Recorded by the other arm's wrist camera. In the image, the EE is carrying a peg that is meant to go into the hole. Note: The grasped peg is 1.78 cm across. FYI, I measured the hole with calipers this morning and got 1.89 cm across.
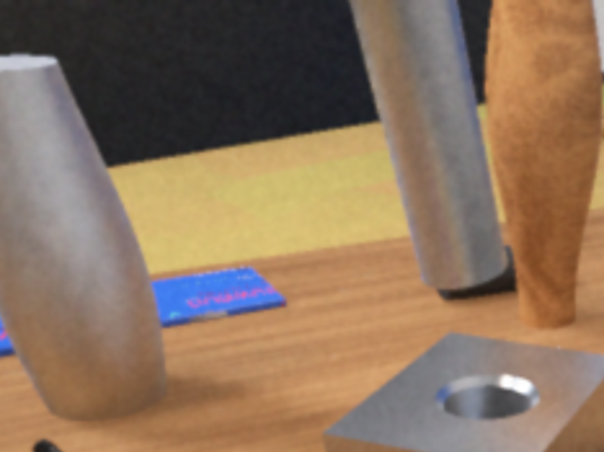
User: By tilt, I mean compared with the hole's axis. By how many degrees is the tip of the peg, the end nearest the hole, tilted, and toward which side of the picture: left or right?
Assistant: 9° to the right
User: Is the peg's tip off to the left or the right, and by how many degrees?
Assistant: The right, 9°
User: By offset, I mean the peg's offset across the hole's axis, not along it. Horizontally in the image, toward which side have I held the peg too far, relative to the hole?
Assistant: The left.
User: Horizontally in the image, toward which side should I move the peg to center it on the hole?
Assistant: The right.
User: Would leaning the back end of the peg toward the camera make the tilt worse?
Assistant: Yes
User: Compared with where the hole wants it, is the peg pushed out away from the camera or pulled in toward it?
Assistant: Pushed out
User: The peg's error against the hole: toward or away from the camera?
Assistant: Away
